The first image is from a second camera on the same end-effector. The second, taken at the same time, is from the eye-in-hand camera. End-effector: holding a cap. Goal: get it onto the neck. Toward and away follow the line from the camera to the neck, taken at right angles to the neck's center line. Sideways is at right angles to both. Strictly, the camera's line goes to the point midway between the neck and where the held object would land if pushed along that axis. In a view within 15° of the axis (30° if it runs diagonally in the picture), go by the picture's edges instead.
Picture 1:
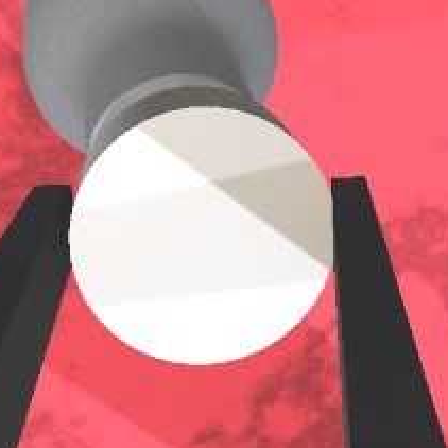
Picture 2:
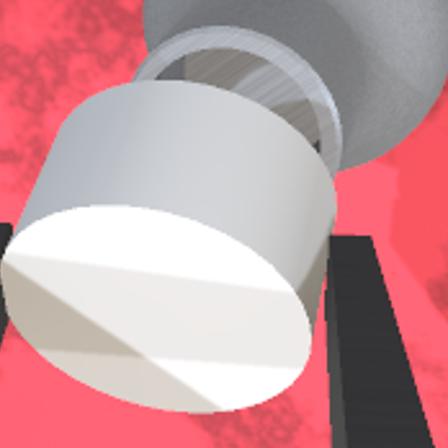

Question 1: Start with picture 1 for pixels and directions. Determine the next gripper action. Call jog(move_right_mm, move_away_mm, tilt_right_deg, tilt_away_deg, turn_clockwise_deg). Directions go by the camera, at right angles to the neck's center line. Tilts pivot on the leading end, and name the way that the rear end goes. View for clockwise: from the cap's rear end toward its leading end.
jog(-0.8, 0.6, 0, 18, 0)
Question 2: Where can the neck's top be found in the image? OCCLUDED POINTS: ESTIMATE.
[179, 158]
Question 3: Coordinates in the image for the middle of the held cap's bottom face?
[195, 200]
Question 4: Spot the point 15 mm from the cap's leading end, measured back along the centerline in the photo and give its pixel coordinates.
[202, 230]
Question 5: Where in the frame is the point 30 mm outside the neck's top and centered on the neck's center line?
[208, 273]
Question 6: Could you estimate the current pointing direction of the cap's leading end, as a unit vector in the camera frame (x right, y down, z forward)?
[-0.13, -0.17, 0.98]
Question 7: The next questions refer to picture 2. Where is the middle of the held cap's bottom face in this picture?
[193, 189]
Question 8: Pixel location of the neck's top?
[229, 135]
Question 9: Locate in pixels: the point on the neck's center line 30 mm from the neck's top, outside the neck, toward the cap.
[154, 257]
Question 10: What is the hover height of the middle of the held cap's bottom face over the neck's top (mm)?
13.6 mm
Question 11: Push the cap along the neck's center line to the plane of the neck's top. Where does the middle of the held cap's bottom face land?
[223, 140]
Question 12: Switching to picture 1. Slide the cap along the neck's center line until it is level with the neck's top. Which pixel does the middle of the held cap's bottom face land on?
[183, 153]
